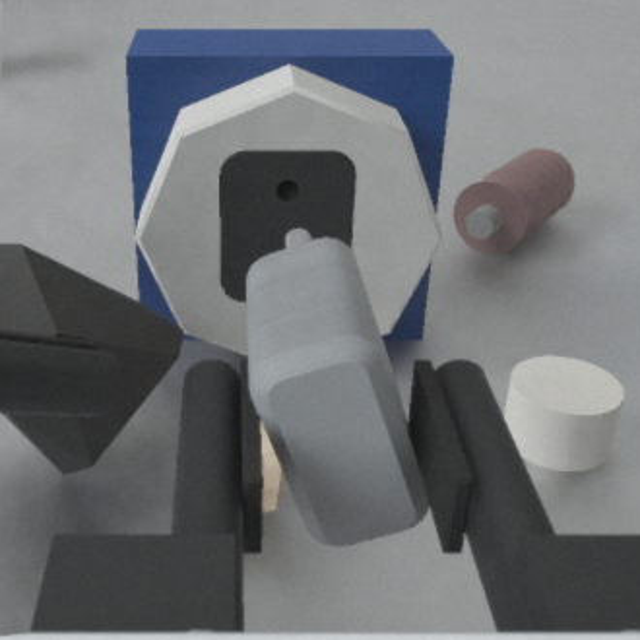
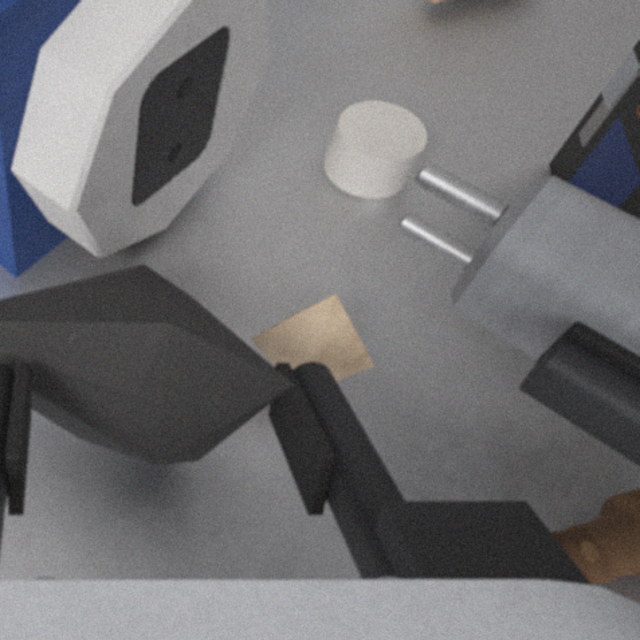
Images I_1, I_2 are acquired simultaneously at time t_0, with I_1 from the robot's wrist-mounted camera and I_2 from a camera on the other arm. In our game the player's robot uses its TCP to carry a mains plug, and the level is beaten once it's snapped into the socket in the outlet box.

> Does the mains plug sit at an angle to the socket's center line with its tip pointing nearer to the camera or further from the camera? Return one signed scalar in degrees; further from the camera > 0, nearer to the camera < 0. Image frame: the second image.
0.0
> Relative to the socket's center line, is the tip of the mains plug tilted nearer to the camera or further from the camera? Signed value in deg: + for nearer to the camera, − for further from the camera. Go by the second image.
0.0
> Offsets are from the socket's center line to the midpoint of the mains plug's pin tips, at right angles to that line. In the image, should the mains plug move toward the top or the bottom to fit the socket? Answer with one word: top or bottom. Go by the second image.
bottom
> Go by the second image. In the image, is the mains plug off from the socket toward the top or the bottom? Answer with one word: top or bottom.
top
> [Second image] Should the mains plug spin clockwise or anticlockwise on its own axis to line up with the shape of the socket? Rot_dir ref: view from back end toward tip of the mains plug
clockwise
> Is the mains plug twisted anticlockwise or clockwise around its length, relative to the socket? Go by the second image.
anticlockwise
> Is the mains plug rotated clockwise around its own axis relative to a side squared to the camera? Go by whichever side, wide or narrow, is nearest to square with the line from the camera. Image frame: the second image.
yes
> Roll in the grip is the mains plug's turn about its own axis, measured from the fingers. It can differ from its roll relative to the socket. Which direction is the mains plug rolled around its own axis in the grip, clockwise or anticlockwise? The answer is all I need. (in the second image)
anticlockwise
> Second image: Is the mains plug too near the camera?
Yes
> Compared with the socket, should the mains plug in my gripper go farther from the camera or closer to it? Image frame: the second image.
It should go farther from the camera.
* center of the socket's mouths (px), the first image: [286, 229]
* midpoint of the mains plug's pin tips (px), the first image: [315, 285]
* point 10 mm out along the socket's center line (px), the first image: [288, 248]
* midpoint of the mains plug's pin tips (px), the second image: [410, 197]
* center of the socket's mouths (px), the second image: [179, 122]
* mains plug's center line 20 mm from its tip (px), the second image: [512, 255]
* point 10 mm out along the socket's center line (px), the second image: [214, 143]
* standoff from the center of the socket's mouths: 52 mm
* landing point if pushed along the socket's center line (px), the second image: [192, 73]
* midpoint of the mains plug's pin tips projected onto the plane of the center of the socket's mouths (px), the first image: [296, 180]
